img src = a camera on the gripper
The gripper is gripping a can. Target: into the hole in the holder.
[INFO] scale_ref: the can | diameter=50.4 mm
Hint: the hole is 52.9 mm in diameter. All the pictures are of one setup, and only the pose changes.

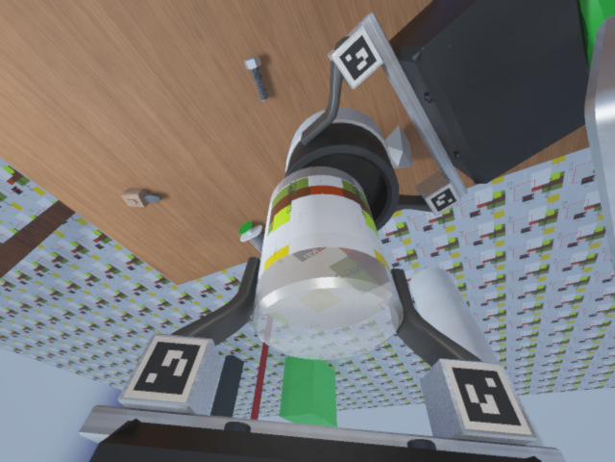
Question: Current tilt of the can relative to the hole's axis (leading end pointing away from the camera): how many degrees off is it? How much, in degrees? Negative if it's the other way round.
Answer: 0
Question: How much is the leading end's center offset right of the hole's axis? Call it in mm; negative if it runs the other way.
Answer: -11.5
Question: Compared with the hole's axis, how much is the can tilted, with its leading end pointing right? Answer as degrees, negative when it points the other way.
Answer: -5
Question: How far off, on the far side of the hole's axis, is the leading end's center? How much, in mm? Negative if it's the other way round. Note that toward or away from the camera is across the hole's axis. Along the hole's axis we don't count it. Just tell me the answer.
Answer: -1.5

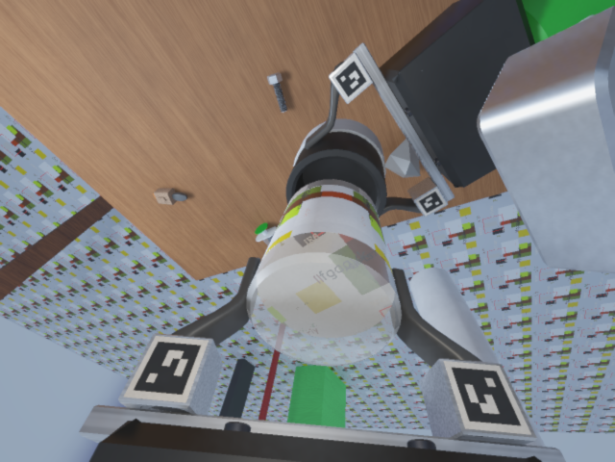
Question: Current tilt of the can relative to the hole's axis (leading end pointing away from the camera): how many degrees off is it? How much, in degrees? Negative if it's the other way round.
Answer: 9
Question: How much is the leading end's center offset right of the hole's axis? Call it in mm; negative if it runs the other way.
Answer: -0.3
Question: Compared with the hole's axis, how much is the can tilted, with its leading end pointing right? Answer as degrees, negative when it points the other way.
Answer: -1
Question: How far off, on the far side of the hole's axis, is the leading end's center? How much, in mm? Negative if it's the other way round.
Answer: -2.6

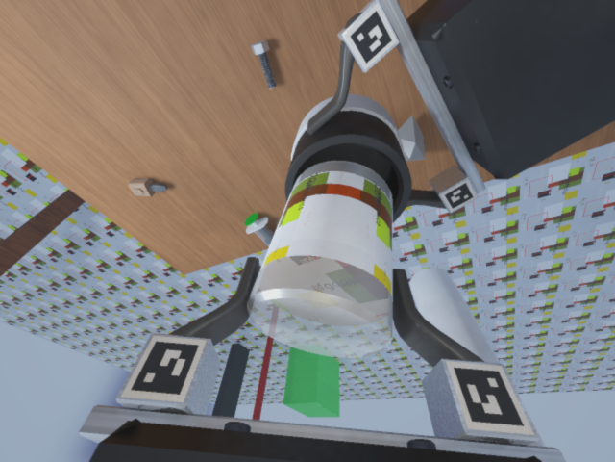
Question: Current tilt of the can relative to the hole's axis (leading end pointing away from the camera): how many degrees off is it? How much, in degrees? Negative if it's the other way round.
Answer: -5
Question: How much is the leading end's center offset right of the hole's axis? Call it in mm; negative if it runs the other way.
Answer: -2.6
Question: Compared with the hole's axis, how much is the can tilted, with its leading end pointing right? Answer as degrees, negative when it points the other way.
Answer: 7
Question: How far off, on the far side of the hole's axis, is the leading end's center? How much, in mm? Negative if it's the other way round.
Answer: 0.7

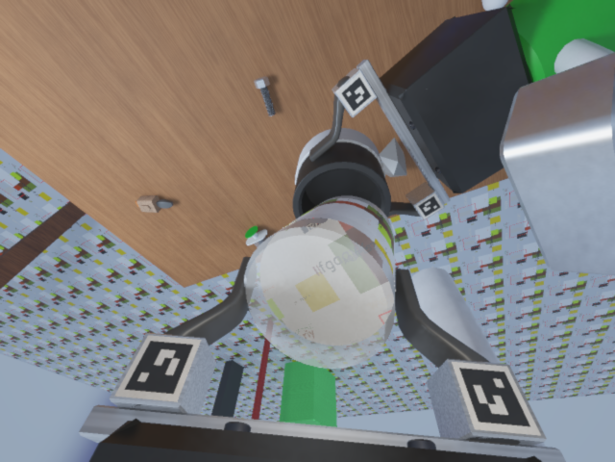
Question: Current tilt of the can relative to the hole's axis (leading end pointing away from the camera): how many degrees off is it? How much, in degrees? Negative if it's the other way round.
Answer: 25
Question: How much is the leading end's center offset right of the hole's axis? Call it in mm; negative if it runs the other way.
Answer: 2.4
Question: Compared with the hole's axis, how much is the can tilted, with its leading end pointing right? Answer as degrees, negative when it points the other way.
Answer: 11
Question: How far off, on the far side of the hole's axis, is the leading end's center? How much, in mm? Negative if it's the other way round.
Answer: -1.3
